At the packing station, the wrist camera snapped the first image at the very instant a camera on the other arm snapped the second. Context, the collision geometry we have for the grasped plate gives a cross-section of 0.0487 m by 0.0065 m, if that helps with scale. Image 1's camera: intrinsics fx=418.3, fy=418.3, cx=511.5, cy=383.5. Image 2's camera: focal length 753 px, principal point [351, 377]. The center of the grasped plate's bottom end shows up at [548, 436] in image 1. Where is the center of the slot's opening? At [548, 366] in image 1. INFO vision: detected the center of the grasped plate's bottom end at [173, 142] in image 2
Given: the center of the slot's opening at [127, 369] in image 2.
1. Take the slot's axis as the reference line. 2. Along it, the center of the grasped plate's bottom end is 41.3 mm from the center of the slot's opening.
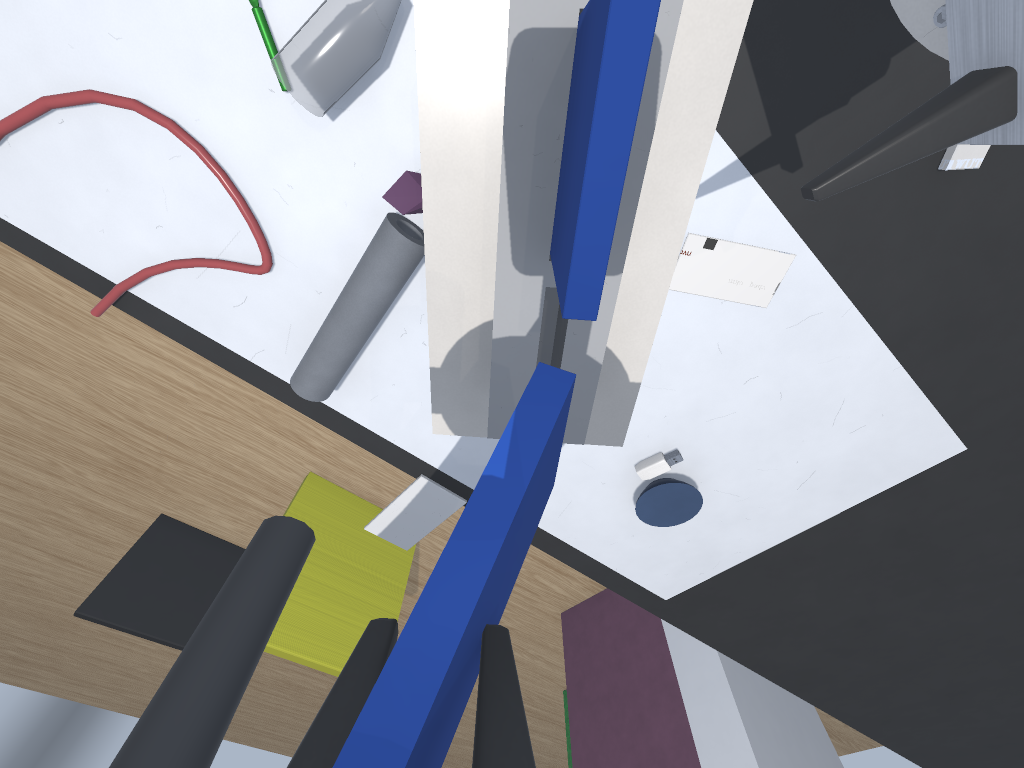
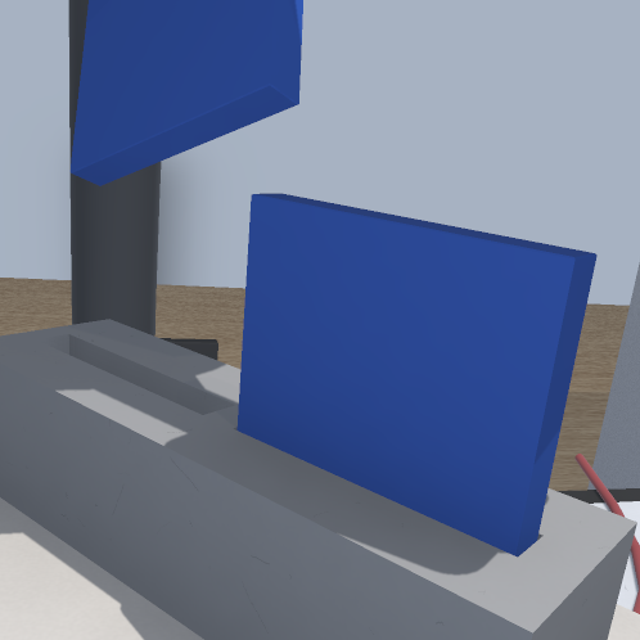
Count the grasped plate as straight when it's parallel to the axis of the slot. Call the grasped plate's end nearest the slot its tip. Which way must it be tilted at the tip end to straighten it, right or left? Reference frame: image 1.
left
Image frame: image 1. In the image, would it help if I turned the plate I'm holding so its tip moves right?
No
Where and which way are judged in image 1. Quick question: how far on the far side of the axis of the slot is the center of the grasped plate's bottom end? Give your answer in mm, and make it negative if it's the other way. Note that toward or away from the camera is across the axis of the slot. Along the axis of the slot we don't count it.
-8
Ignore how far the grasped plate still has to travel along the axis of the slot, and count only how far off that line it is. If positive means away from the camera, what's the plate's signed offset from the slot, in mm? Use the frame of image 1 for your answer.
-8 mm
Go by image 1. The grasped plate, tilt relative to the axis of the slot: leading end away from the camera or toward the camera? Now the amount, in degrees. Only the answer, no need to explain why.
Toward, 19 degrees
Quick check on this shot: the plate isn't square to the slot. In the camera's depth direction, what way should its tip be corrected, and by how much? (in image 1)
Away from the camera, 19°
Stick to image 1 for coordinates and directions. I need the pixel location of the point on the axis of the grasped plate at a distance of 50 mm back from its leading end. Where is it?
[428, 711]
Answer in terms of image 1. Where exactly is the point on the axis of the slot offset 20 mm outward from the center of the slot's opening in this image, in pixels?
[552, 405]
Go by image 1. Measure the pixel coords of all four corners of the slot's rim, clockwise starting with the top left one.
[545, 286], [573, 289], [550, 430], [528, 428]
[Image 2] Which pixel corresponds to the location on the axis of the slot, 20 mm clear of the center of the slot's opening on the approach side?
[128, 262]
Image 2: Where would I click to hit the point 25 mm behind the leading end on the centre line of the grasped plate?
[184, 9]
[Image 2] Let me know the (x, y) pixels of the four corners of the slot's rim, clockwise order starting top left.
[35, 339], [69, 334], [236, 405], [202, 415]
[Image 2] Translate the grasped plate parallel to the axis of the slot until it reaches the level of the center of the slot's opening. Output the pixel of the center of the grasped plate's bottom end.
[167, 377]
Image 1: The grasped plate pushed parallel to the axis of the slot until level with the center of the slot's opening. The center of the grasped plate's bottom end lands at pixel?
[540, 343]
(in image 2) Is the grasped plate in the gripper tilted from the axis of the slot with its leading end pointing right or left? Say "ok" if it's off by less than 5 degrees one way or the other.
ok
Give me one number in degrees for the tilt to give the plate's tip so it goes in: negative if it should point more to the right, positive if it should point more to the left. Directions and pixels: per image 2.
-3°
